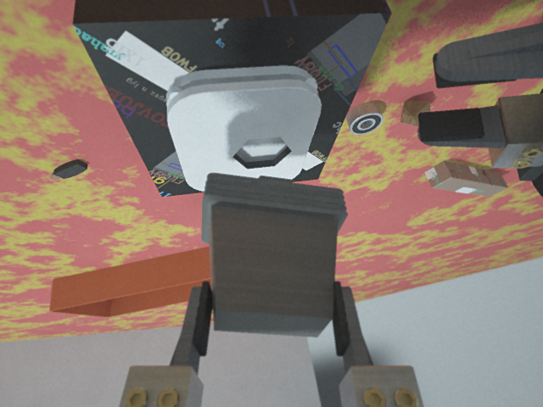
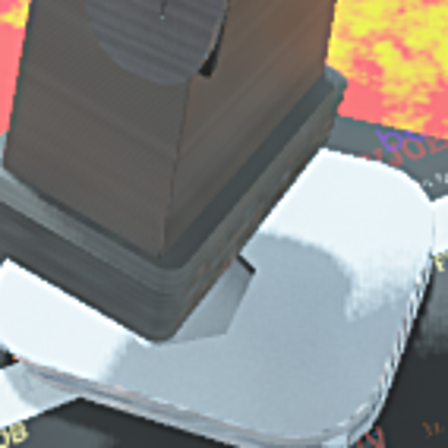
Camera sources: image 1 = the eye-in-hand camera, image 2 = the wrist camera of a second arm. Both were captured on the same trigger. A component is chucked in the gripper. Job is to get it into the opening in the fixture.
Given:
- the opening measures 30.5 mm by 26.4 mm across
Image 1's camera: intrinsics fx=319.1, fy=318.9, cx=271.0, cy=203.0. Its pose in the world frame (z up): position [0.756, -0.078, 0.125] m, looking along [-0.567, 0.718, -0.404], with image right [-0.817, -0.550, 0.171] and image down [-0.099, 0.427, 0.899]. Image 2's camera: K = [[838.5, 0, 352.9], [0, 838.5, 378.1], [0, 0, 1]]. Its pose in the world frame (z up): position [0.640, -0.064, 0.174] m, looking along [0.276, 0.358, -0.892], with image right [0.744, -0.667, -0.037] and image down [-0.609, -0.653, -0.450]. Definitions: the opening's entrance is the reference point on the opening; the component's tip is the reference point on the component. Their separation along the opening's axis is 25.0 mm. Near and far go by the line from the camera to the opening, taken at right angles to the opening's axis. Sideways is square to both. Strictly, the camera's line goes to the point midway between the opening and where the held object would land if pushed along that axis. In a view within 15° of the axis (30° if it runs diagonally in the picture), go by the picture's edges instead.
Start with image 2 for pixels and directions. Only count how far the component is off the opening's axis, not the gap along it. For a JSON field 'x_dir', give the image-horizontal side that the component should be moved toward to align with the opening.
left

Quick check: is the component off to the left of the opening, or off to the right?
It's off to the right.

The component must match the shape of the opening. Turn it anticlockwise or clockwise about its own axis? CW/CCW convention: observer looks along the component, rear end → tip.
anticlockwise

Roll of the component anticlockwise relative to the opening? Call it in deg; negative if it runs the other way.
-7

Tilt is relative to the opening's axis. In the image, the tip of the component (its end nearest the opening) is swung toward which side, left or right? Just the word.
left

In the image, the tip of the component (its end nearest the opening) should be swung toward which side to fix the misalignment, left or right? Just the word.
right

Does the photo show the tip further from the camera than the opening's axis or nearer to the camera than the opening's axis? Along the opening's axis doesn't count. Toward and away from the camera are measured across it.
nearer
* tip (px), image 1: (271, 194)
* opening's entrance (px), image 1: (262, 154)
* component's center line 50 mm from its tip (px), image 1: (271, 296)
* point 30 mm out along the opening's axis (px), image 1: (272, 207)
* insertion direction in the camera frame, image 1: [-0.17, -0.90, 0.40]
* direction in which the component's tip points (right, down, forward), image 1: [0.00, -0.75, 0.67]
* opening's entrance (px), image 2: (178, 284)
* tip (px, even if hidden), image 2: (166, 206)
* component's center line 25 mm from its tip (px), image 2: (186, 90)
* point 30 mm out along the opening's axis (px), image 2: (138, 182)
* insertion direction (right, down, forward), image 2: [0.04, 0.45, 0.89]
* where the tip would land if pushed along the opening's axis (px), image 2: (196, 287)
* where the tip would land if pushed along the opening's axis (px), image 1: (262, 149)

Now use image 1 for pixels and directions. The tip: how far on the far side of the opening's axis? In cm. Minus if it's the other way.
-0.37

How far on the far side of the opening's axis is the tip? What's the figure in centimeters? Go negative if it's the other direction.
-0.37
